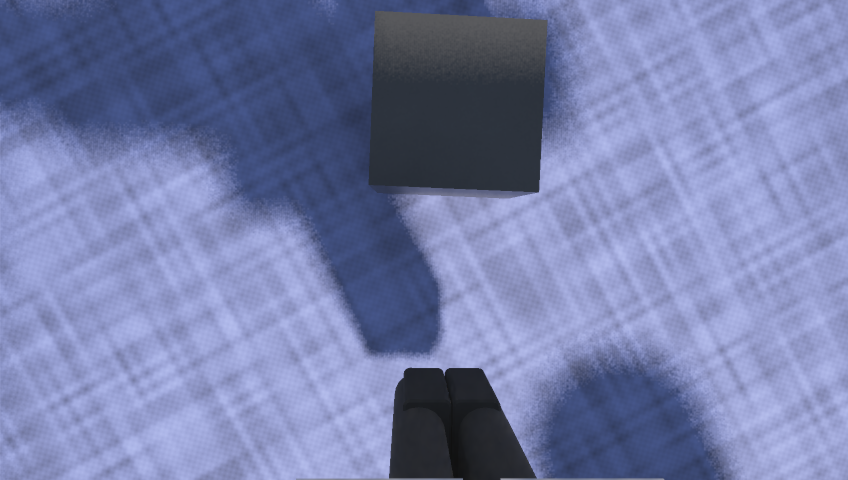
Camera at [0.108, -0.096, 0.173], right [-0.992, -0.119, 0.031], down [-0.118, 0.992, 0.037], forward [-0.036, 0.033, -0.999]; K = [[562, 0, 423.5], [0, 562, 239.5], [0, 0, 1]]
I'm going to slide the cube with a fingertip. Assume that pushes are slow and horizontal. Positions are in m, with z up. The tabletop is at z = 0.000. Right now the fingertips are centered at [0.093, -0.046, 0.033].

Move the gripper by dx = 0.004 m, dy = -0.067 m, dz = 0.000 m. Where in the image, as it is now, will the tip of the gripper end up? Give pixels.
[458, 155]

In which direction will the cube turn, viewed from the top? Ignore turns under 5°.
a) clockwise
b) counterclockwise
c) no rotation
c
